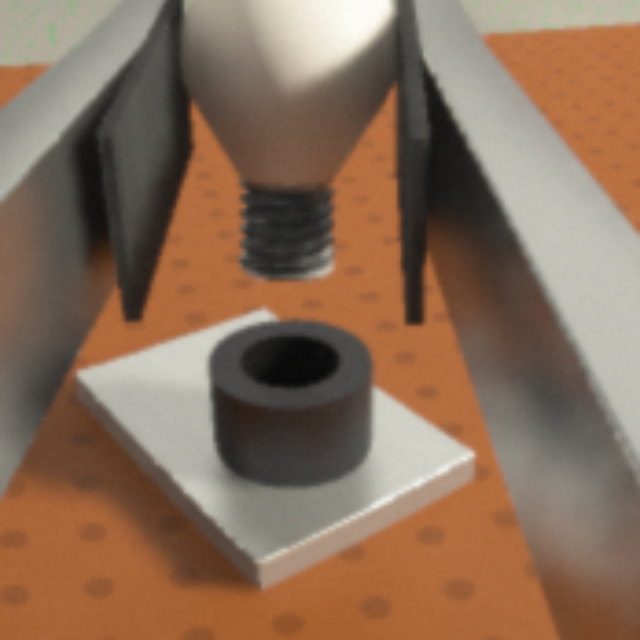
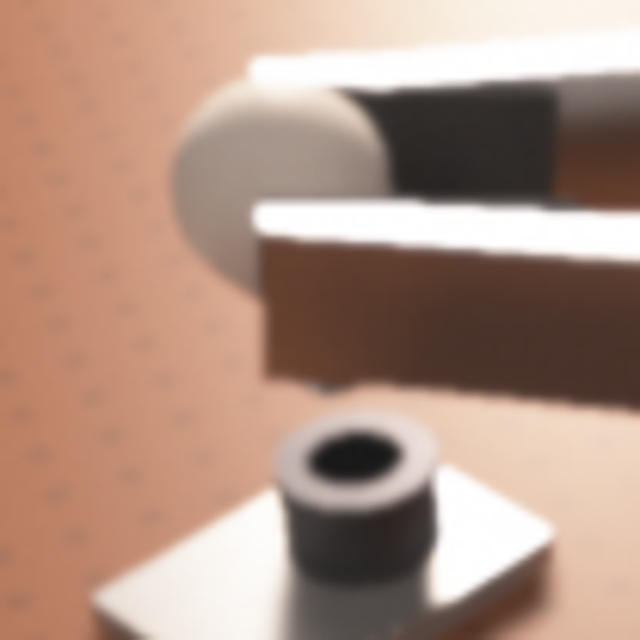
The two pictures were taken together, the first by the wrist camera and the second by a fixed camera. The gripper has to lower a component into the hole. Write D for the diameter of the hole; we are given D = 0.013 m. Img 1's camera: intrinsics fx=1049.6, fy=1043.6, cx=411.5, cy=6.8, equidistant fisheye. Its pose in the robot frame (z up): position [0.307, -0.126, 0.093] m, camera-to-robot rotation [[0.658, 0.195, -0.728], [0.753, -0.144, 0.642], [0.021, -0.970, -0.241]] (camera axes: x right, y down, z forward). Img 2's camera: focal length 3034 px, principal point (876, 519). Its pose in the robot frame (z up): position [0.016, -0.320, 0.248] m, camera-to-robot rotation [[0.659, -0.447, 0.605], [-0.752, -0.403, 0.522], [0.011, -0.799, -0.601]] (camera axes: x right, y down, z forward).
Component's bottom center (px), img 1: (286, 268)
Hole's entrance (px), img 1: (290, 360)
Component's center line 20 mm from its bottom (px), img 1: (288, 109)
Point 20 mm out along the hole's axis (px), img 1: (285, 222)
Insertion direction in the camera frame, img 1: [-0.02, 0.97, 0.24]
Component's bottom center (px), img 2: (343, 370)
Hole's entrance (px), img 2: (355, 458)
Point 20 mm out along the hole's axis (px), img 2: (340, 327)
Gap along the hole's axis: 13.6 mm
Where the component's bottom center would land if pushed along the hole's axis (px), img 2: (353, 458)
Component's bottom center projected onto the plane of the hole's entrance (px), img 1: (289, 359)
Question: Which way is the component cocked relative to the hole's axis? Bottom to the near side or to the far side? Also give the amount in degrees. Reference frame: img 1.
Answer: 11° to the near side
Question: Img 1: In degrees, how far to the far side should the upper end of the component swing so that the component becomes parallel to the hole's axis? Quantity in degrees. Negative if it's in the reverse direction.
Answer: -11
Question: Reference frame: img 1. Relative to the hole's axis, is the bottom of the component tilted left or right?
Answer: Left
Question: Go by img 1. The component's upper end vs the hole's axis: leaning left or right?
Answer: Right
